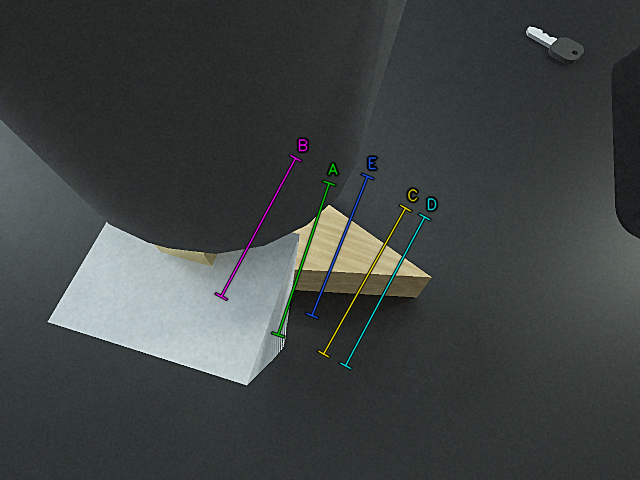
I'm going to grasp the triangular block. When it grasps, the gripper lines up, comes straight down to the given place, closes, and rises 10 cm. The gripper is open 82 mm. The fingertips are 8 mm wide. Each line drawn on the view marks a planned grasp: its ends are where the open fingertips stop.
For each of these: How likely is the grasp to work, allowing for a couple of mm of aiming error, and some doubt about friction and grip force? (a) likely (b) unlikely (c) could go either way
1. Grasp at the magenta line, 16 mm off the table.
b
